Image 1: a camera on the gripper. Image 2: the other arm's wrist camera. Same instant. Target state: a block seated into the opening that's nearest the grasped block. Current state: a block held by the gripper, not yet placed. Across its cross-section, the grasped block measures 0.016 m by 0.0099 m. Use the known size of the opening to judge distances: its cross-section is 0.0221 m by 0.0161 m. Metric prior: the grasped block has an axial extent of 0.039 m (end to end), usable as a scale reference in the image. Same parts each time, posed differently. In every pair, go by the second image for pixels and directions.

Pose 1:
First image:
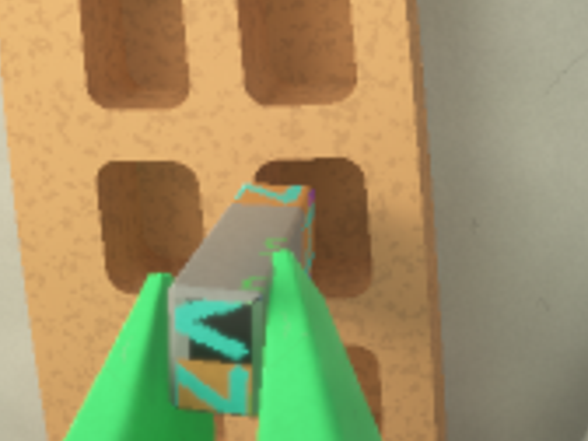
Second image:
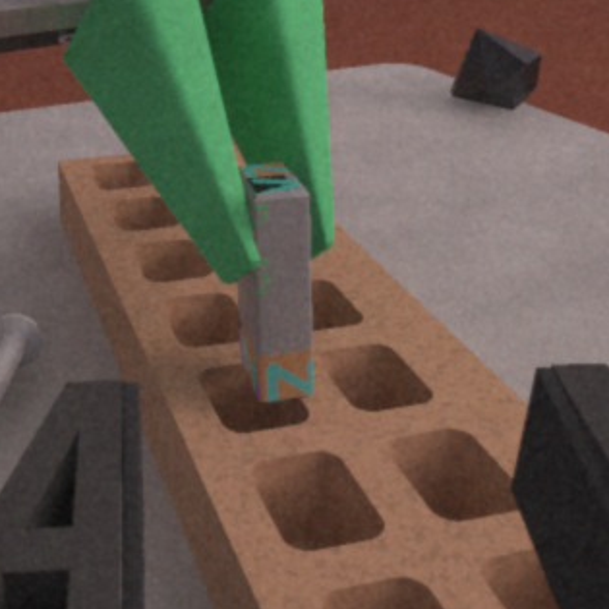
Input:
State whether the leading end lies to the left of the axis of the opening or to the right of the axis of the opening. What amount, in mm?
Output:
4.3 mm right
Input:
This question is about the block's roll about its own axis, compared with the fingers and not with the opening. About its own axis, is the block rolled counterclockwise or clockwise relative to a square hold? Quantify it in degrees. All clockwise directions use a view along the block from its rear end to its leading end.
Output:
17.2° clockwise
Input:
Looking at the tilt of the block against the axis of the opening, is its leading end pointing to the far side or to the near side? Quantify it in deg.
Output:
0.2° to the near side
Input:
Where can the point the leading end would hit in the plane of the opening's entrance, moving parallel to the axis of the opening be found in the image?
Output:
(275, 392)
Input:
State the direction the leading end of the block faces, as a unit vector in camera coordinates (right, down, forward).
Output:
[0.05, 0.96, 0.26]
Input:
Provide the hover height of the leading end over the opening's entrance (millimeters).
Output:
2.5

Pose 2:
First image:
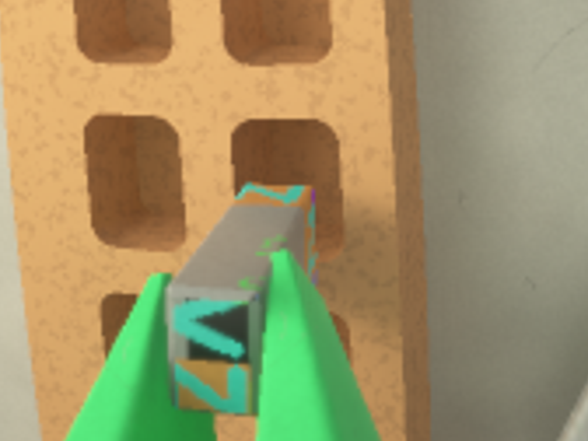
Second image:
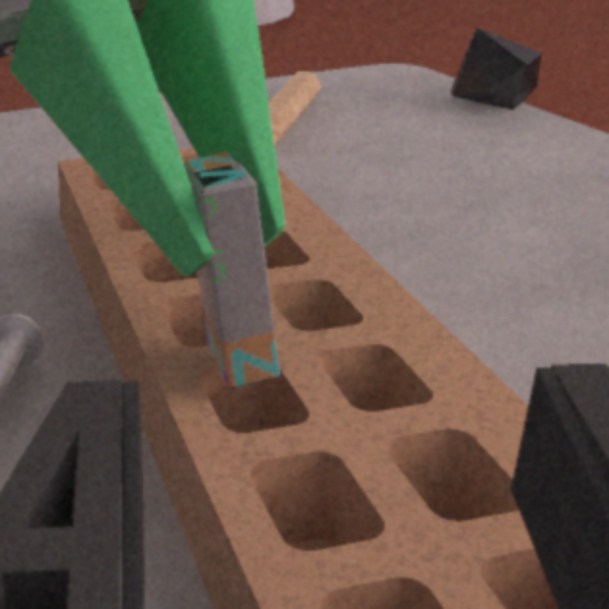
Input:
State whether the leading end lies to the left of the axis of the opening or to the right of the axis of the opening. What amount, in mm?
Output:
1.6 mm left
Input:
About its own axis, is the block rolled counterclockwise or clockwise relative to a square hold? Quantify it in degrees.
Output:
15.9° clockwise
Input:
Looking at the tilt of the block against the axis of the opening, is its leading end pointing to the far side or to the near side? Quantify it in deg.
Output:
1.8° to the far side
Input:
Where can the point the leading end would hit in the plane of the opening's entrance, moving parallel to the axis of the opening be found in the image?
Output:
(243, 378)
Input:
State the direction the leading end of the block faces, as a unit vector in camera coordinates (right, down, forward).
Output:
[0.14, 0.95, 0.29]
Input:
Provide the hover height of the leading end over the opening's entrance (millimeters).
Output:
3.1

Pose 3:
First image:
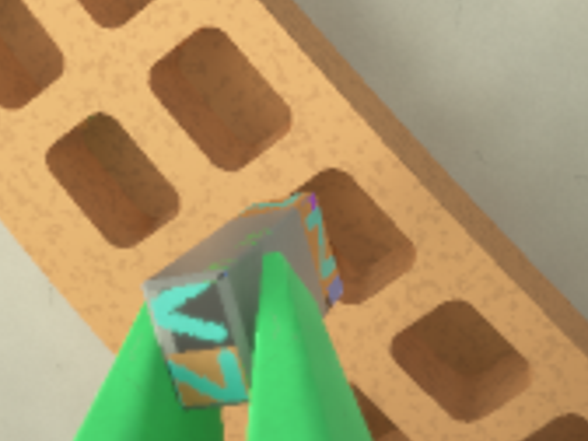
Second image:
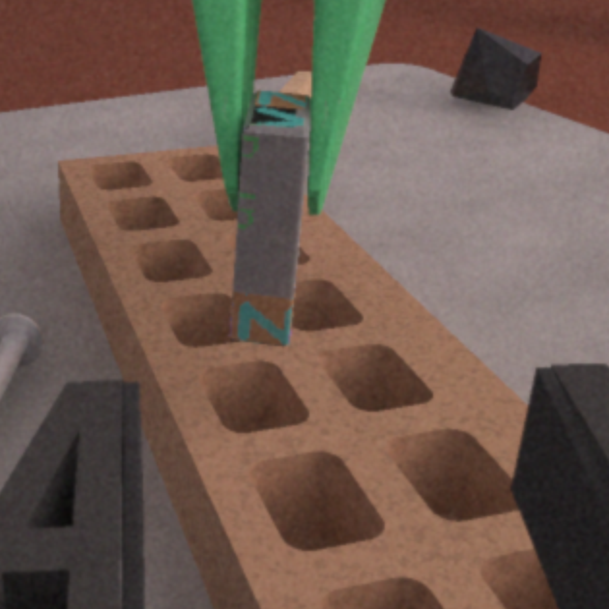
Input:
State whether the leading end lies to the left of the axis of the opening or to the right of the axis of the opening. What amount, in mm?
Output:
1.7 mm right
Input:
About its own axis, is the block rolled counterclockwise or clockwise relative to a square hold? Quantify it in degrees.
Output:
0.2° clockwise
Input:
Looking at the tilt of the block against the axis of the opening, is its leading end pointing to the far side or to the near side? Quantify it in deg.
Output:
6.1° to the far side
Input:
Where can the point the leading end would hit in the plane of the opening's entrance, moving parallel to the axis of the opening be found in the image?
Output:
(261, 415)
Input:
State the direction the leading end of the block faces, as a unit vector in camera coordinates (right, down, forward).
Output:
[-0.04, 0.93, 0.37]
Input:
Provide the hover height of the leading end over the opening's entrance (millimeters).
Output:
18.6

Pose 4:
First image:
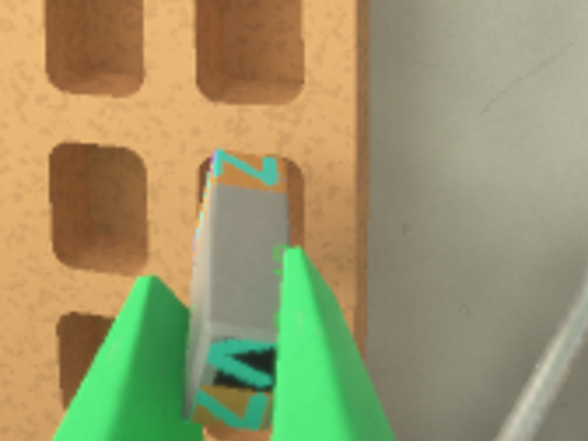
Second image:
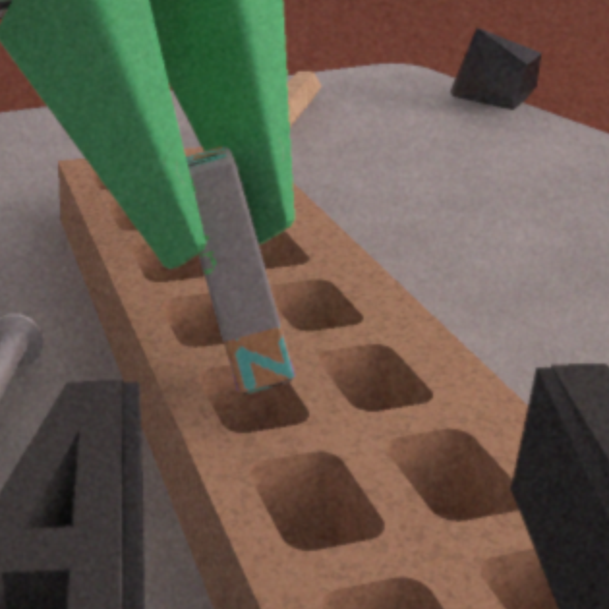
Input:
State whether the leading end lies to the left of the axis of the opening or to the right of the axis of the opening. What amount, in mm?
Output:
2.1 mm right
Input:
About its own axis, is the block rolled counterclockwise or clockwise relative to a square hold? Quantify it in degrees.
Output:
30.6° clockwise
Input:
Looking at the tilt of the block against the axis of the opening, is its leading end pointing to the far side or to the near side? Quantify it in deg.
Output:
9.9° to the near side
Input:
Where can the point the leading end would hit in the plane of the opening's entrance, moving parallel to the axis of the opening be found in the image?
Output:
(263, 417)
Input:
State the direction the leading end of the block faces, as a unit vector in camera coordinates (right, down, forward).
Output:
[0.27, 0.96, 0.07]
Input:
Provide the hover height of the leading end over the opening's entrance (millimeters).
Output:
8.5
